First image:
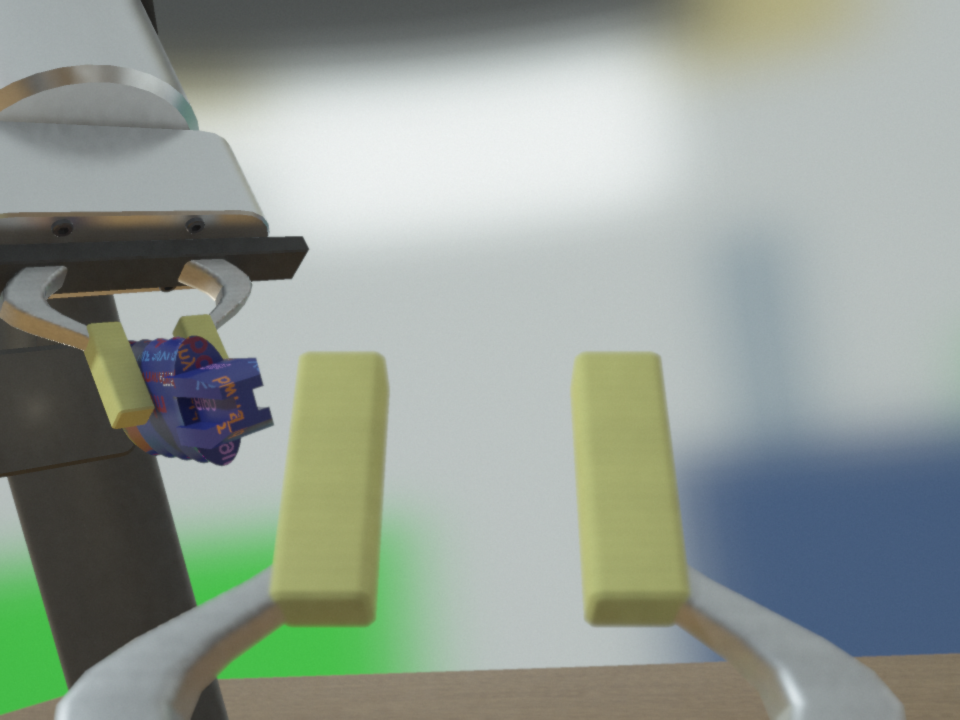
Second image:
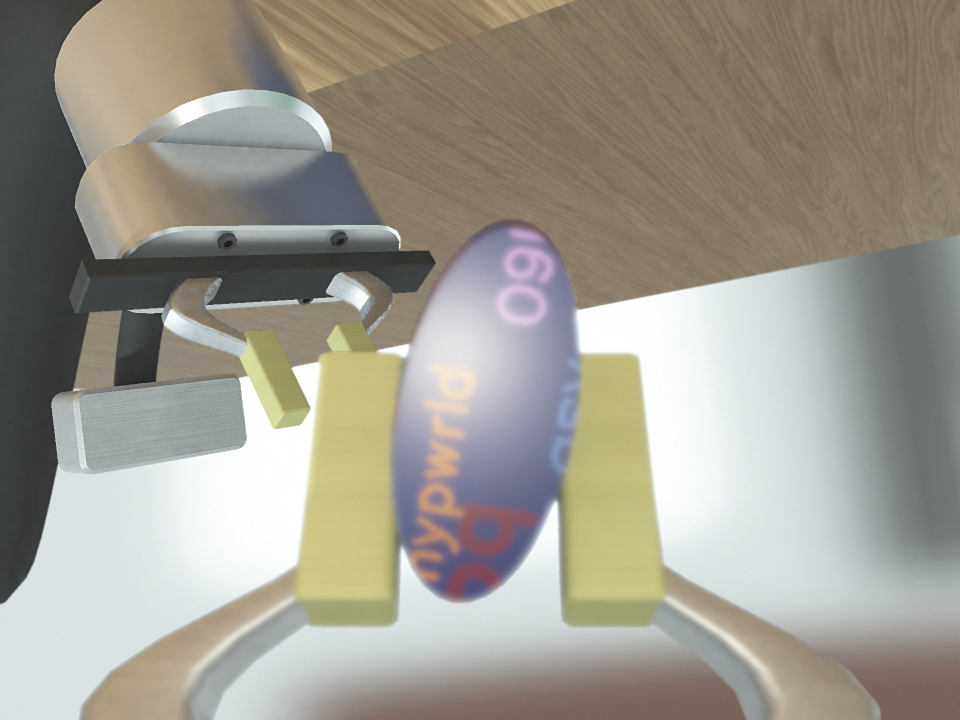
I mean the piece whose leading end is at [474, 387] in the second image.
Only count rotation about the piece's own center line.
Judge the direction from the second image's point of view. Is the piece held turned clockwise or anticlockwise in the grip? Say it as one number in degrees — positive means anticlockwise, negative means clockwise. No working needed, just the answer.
-10

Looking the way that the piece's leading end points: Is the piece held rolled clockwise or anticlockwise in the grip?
clockwise
